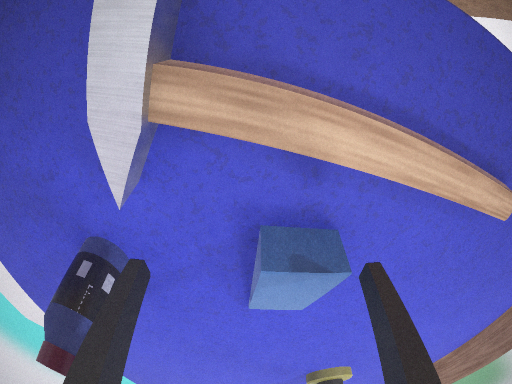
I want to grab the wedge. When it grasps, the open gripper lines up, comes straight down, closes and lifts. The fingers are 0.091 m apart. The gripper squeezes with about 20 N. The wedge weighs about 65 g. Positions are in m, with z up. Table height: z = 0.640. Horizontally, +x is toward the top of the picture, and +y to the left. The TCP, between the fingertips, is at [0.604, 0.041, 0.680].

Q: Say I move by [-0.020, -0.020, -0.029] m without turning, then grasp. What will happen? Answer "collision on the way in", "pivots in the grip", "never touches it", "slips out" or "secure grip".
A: secure grip

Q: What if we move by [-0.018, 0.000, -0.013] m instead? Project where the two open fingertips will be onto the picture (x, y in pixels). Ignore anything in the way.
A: [165, 268] and [345, 271]

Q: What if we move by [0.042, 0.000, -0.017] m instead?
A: [133, 158] and [377, 161]

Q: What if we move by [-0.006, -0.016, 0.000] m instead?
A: [185, 278] and [388, 274]
